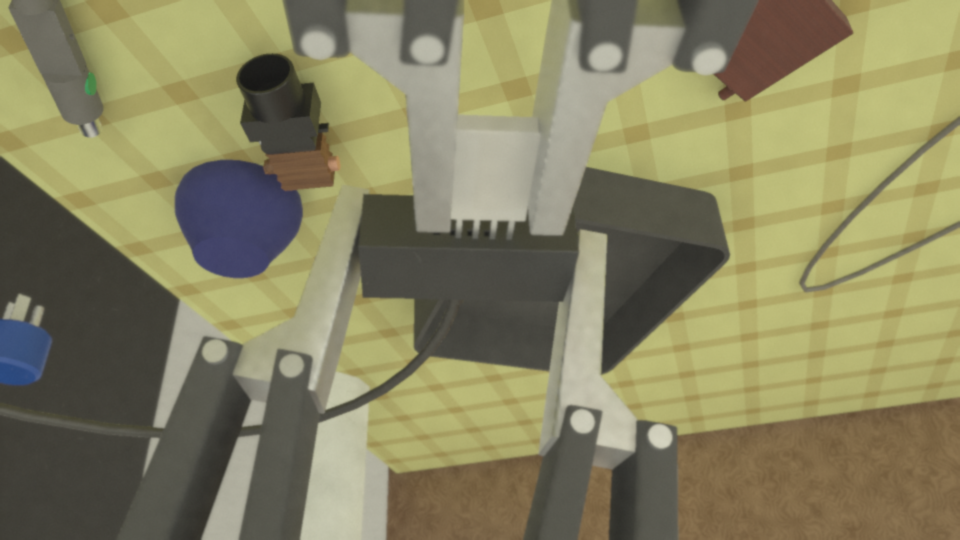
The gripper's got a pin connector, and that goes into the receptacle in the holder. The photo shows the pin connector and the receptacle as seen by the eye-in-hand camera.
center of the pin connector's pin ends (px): [483, 236]
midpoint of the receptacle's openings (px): [462, 232]
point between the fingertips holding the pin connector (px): [488, 195]
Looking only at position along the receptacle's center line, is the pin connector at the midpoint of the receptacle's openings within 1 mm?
yes
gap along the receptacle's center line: 0 mm
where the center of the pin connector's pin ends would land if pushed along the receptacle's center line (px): [483, 237]
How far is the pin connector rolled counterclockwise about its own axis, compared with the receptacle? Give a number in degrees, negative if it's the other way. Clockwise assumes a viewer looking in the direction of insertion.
0
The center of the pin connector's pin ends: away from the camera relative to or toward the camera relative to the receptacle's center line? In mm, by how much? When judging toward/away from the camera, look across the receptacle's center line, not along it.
1 mm toward
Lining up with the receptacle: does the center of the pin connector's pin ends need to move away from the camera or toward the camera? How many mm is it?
1 mm away
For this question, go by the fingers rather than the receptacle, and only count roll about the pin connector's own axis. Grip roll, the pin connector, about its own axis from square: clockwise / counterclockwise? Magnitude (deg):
0°
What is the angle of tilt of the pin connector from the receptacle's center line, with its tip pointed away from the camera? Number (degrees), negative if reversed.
0
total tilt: 0°
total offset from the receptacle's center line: 5 mm
